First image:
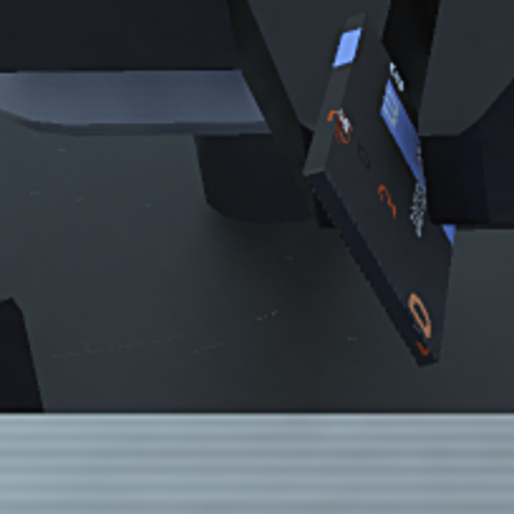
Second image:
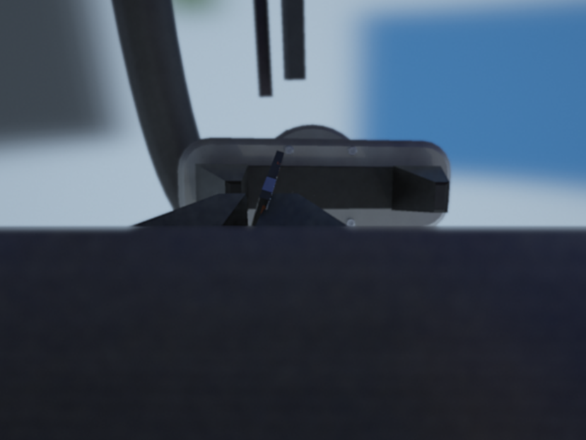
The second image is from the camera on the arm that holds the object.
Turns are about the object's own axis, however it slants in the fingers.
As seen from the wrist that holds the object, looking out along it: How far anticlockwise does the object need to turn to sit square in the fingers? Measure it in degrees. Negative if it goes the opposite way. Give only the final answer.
18

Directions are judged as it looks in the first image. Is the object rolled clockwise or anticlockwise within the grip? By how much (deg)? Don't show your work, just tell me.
Anticlockwise, 18°

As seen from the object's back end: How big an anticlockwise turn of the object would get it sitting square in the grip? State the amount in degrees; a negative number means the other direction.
18
